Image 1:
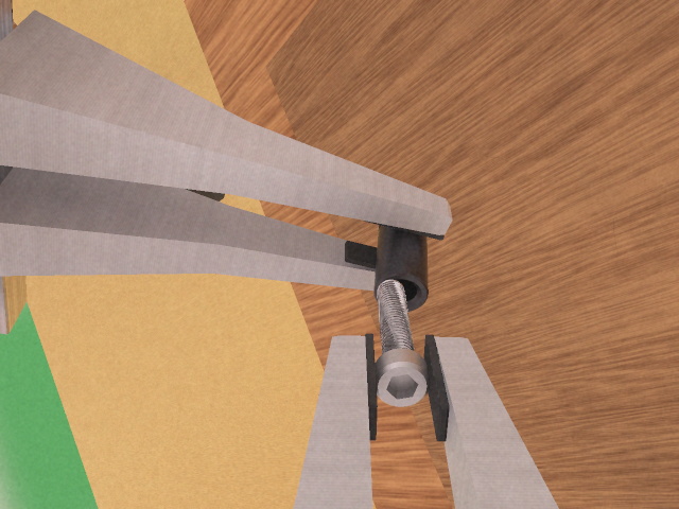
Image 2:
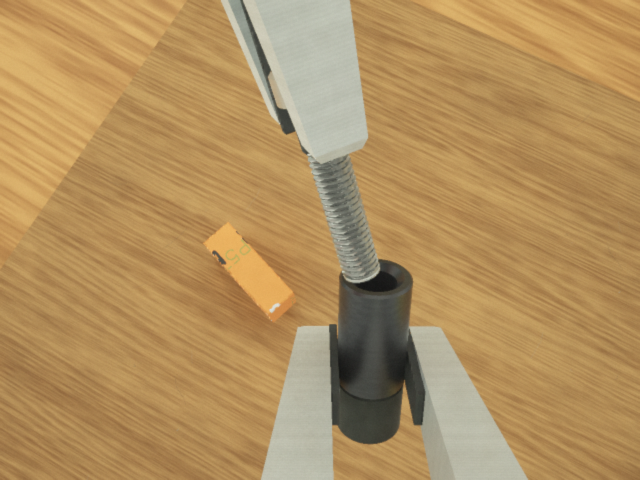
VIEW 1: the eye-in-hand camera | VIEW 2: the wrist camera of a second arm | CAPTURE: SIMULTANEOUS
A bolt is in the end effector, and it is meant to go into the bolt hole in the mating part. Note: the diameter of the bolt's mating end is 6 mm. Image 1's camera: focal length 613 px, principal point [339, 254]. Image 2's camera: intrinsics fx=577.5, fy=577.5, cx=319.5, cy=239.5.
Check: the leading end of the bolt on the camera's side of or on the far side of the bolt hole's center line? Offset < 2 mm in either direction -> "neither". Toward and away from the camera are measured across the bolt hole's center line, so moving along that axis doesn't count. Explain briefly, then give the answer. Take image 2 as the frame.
Image 2: tip at [361, 272], bolt hole at [376, 276]
Image 1: tip at [390, 291], bolt hole at [400, 294]
Let g be the gap along the axis, d the offset away from image 2's camera, and s the offset to the right in image 2
s ≈ -2.3 mm
In image 2 it looks 0.5 mm out along the axis: 0.85 g + 0.53 d + 0.01 s = 0.5
In image 1 it looks -2.2 mm across the axis (right is positive): 0.9 d - 0.43 s = -2.2
Solving: g = 2.8 mm, d = -3.5 mm
Final answer: camera's side
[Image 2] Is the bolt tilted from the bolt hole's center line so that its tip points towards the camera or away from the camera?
away
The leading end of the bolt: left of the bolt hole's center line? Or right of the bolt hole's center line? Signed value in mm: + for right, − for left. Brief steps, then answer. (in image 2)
Tip at [361, 272], bolt hole at [376, 276]
Gap along the axis ≈ 2.8 mm
Pushed straight in, it lands at [361, 287]
Its miss has a component of 14.2 px left
Scale that way ≈ 6.27 px/mm
Offset = 14.2 / 6.27 = 2.3 mm
Final answer: -2.3
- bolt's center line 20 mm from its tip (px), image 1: [397, 342]
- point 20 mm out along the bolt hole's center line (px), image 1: [399, 364]
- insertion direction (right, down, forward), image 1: [0.09, -0.64, 0.76]
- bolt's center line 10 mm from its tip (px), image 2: [346, 217]
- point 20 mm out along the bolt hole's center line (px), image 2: [382, 160]
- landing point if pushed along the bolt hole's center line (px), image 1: [391, 282]
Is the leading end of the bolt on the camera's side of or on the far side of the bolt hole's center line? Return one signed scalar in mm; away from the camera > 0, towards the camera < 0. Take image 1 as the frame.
-3.5
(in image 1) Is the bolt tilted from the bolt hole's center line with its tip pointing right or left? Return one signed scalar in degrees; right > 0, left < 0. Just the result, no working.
-5
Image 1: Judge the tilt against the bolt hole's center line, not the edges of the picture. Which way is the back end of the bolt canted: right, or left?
It's canted right.
